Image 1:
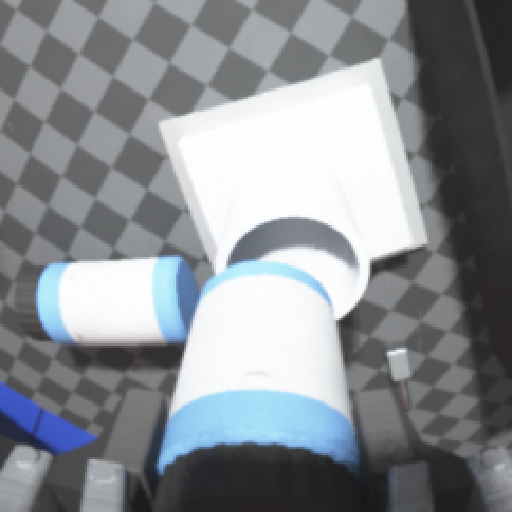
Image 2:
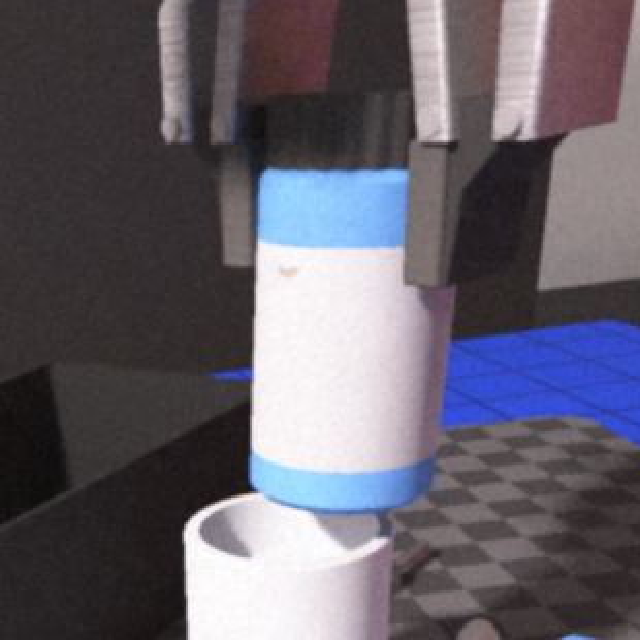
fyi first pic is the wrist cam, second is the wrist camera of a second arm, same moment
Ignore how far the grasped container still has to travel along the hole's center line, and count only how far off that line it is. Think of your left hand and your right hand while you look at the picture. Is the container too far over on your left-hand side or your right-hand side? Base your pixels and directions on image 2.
It's too far over on the right-hand side.

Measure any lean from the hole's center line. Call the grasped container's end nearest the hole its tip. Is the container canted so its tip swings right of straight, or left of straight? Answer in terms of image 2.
Left
